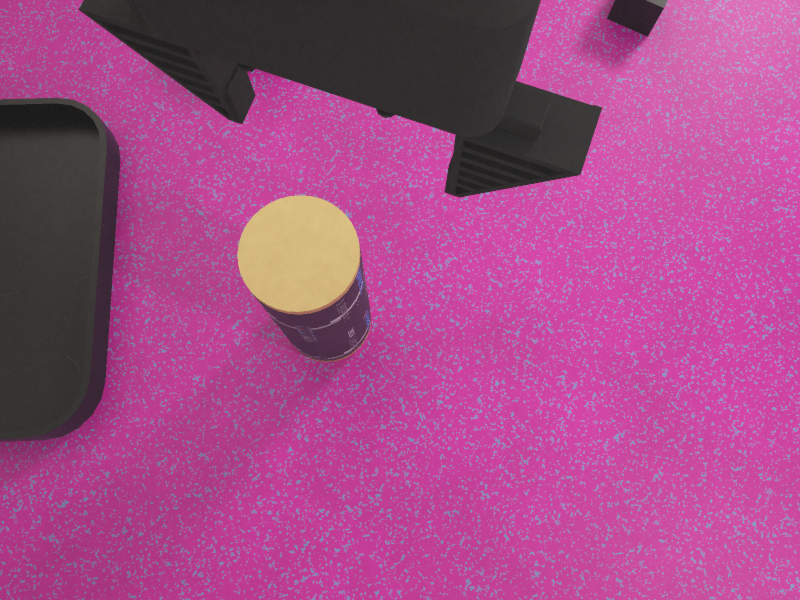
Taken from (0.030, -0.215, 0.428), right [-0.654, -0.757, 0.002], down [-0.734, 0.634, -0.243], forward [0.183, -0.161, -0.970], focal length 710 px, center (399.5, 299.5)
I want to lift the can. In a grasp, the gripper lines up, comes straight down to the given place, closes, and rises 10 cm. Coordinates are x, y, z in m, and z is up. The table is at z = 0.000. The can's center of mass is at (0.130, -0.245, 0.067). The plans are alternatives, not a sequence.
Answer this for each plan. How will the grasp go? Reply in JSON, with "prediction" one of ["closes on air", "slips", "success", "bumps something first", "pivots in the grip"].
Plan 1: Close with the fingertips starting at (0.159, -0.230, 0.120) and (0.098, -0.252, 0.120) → {"prediction": "success"}
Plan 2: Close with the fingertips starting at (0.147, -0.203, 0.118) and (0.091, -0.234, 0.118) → {"prediction": "slips"}
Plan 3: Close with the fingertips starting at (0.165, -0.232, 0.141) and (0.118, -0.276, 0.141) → {"prediction": "closes on air"}
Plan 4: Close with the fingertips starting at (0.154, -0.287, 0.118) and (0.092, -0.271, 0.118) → {"prediction": "closes on air"}
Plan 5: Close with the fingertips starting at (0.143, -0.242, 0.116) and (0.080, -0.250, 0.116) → {"prediction": "bumps something first"}
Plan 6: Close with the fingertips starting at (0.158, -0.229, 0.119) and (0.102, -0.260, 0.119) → {"prediction": "success"}
